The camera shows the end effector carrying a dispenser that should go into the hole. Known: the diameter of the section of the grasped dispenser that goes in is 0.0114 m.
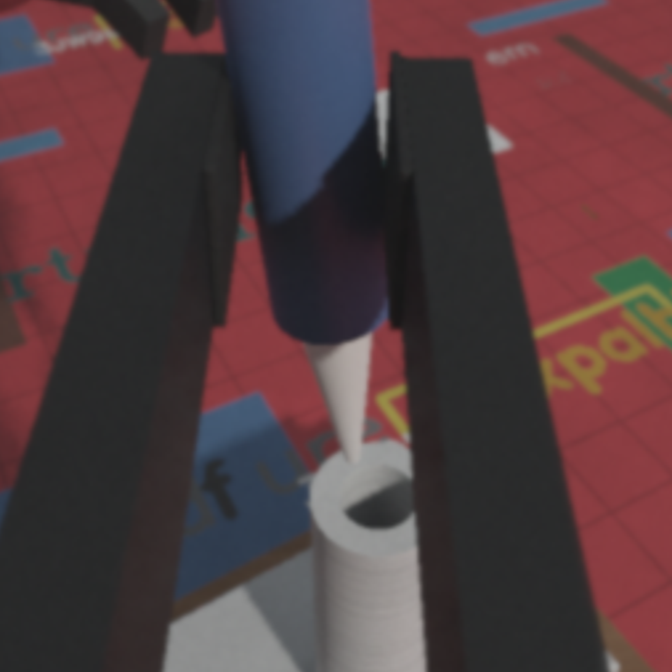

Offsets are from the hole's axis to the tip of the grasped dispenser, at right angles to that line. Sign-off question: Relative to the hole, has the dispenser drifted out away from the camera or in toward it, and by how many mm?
Out away from the camera, 3.5 mm
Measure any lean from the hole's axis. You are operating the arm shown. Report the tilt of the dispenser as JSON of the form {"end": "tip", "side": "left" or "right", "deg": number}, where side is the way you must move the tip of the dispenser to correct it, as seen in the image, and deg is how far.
{"end": "tip", "side": "left", "deg": 5.0}
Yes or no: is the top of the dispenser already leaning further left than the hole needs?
yes
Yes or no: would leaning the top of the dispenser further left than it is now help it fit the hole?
no
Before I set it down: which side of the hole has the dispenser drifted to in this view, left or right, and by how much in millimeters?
Left, 4.2 millimeters
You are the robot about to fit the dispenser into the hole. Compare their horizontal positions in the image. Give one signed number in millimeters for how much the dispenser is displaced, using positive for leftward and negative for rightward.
+4.2 mm
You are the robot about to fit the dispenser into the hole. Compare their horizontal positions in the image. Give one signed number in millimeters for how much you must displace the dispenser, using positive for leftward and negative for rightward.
-4.2 mm
